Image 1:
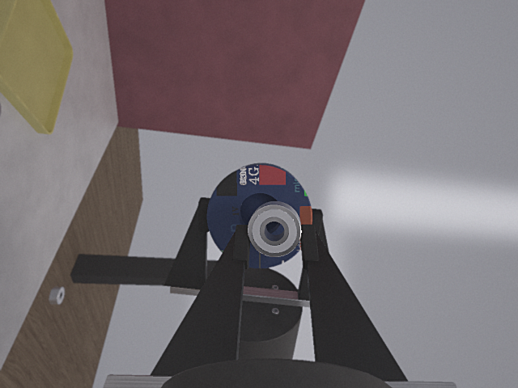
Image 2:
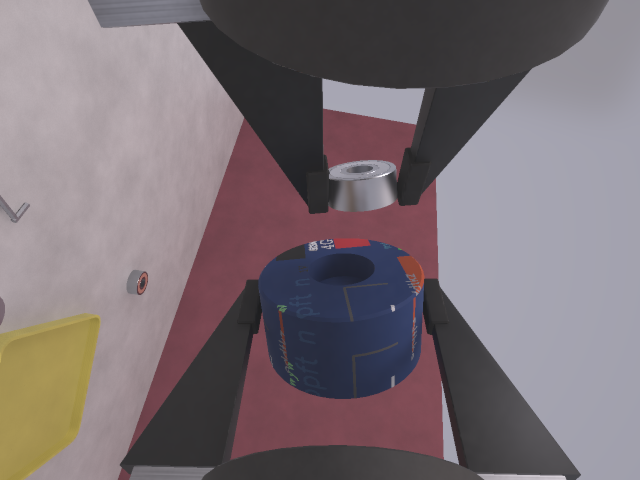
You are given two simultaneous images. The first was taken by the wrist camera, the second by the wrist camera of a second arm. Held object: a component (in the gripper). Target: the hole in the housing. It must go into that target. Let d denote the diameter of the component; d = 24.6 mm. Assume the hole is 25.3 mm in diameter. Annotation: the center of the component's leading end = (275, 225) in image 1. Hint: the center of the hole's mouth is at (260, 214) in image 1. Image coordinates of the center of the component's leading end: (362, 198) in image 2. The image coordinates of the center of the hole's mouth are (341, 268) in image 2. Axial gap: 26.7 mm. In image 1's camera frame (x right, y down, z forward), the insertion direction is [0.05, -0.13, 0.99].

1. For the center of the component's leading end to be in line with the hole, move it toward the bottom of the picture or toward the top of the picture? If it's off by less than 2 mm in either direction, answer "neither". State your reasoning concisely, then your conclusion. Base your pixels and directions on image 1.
Leading end at (275, 225), hole at (260, 214)
Gap along the axis ≈ 26.7 mm
Pushed straight in, it lands at (275, 214)
Its miss has a component of 0.2 px toward the top of the picture
Scale that way ≈ 1.71 px/mm
Offset = 0.2 / 1.71 = 0.1 mm
Final answer: neither
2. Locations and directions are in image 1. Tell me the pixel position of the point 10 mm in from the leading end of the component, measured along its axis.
(274, 231)
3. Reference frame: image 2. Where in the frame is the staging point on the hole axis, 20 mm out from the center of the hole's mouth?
(338, 218)
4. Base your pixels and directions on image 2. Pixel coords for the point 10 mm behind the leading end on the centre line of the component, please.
(359, 171)
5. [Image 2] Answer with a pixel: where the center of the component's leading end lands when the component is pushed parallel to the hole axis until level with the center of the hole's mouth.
(363, 266)
